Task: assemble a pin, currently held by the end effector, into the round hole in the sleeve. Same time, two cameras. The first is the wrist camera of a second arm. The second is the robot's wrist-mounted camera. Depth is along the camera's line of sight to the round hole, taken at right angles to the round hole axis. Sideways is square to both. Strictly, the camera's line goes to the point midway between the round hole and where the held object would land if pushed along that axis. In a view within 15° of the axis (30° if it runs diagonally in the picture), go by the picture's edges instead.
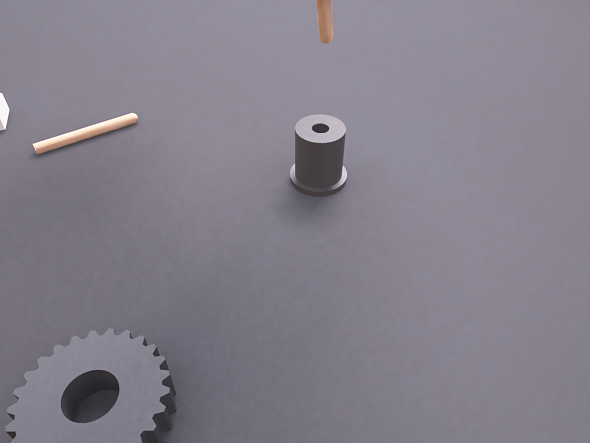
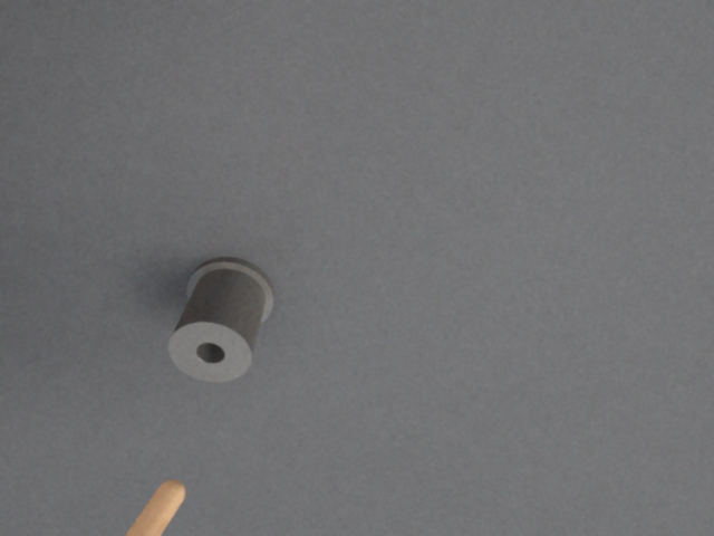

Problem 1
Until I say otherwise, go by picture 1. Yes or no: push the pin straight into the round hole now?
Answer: No. Swing the pin's rear end 5° right and 16° away from the camera, pivoting on its tip. Shift the pin 0.7 mm left and 2.4 mm towards the camera. Then slide it straight in.
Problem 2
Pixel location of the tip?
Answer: x=326, y=41
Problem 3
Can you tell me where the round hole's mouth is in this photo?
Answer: x=320, y=128
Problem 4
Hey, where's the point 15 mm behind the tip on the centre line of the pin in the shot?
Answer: x=323, y=1
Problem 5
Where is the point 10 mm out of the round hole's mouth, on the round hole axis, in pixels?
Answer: x=321, y=104
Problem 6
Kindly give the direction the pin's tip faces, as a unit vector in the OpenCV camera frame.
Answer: [0.10, 0.50, 0.86]
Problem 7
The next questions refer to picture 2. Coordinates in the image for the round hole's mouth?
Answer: x=210, y=353
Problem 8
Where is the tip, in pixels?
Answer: x=178, y=482
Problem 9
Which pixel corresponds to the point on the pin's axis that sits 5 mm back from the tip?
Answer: x=161, y=508
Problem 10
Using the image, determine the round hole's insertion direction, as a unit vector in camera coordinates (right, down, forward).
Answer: [0.00, -0.55, 0.83]
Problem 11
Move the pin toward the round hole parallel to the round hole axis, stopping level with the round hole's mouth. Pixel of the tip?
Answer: x=221, y=354
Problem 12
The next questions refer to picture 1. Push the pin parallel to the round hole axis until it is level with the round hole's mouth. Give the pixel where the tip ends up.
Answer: x=322, y=124
